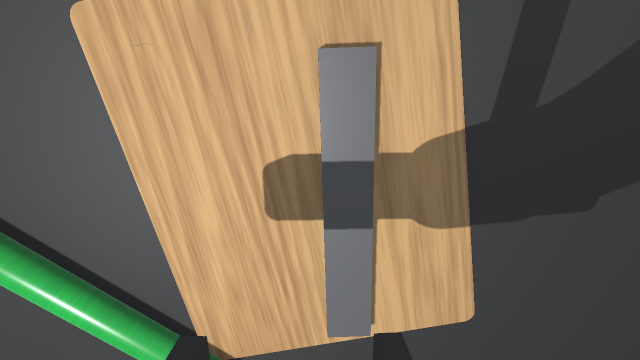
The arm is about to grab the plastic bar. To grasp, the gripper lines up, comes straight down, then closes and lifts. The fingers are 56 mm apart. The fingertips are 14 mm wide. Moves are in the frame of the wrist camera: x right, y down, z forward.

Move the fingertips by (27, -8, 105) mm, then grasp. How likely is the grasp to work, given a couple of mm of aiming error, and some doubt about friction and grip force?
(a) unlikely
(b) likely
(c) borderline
c

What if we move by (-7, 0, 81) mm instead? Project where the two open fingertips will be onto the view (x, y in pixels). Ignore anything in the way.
(243, 281) and (339, 280)

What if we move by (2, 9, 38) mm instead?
(240, 330) and (364, 328)

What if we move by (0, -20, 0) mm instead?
(209, 293) and (372, 290)
